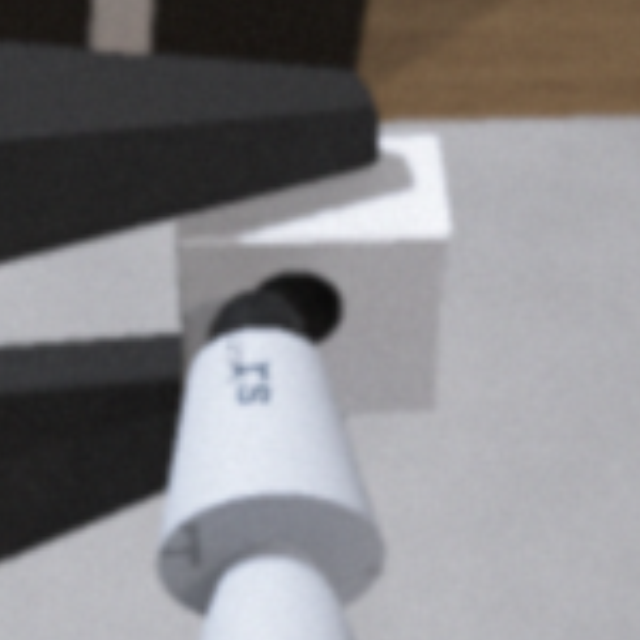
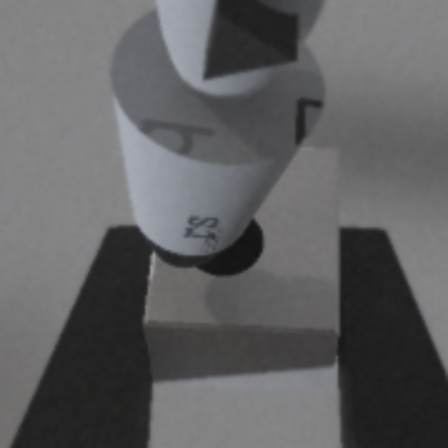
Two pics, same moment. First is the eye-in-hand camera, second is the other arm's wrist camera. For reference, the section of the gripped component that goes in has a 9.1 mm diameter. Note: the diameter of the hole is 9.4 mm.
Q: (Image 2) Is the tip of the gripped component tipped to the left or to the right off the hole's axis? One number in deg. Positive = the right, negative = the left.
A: -10
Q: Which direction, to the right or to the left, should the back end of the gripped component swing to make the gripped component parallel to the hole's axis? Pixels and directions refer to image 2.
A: Left
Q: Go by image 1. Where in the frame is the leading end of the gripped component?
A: (254, 315)
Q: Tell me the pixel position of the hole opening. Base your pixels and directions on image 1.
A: (295, 310)
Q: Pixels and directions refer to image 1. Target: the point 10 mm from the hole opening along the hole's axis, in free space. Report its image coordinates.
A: (299, 378)
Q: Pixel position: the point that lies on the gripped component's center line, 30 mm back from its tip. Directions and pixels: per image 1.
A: (272, 583)
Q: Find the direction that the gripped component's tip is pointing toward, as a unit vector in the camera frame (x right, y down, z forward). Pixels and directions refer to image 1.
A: [-0.06, -0.87, 0.49]
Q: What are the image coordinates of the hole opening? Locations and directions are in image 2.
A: (223, 241)
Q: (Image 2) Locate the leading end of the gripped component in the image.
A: (182, 242)
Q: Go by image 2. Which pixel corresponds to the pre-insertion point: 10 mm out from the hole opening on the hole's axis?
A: (222, 193)
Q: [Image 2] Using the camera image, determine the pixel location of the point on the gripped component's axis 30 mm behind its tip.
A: (222, 62)
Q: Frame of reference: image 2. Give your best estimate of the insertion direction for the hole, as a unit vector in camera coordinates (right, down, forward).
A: [0.00, 0.59, 0.80]
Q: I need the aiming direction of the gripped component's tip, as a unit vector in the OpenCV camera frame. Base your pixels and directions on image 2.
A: [-0.17, 0.60, 0.78]
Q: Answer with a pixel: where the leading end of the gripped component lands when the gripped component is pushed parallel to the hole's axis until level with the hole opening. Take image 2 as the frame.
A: (185, 269)
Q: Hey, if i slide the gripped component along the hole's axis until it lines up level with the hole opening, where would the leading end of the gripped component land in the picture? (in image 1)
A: (252, 276)
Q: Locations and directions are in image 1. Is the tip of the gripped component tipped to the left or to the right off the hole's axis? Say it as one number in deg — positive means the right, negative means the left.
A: -1
